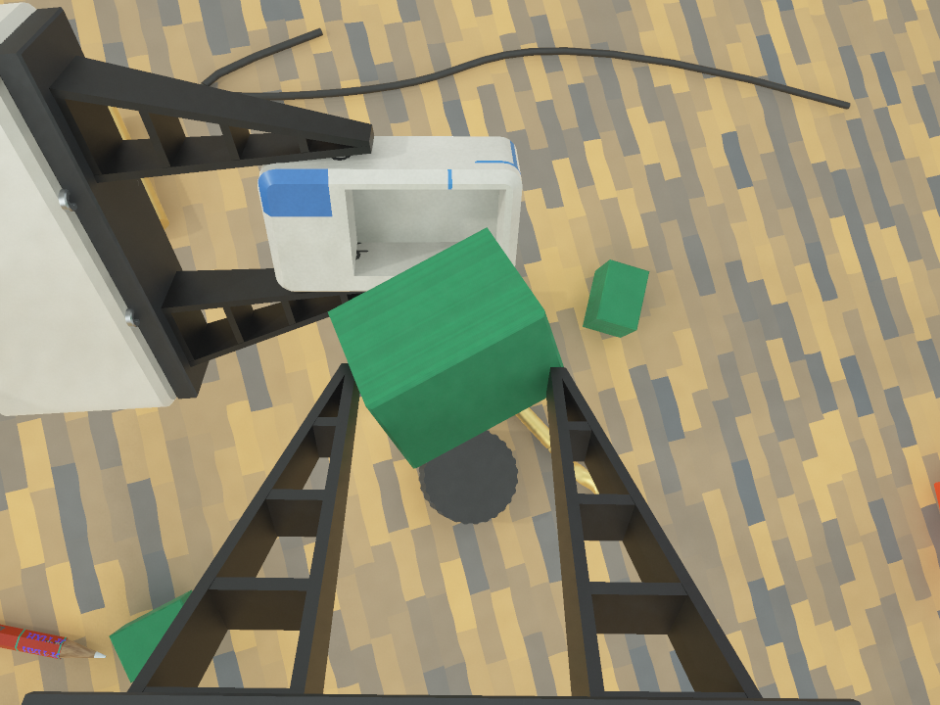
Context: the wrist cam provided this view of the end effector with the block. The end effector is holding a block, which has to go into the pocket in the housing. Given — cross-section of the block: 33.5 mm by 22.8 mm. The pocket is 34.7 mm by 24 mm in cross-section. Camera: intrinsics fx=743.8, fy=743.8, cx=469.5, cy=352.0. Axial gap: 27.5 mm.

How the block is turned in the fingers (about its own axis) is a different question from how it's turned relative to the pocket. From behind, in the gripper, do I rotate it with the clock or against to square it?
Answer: with
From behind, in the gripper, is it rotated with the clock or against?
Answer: against
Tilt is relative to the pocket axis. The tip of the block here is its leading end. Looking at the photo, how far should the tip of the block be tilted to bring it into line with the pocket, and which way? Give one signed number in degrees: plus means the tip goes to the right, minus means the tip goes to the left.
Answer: 20°
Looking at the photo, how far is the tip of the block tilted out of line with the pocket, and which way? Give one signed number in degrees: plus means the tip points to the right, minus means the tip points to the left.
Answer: -20°
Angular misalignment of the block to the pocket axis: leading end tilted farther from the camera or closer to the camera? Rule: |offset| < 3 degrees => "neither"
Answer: neither
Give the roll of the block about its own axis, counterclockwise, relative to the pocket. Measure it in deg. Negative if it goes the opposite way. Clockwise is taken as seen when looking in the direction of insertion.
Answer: +20
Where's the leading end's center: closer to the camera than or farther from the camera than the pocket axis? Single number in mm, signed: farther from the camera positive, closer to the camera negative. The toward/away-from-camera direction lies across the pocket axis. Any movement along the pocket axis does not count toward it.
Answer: -3.3
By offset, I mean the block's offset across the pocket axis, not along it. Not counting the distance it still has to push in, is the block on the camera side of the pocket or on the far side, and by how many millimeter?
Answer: On the camera side, 3.3 mm.
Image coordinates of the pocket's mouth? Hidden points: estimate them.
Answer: (426, 234)
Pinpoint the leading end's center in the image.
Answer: (426, 305)
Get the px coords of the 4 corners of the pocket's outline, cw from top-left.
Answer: (344, 189), (506, 189), (499, 275), (353, 276)
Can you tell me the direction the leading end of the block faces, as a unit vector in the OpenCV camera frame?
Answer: [-0.38, -0.67, 0.64]
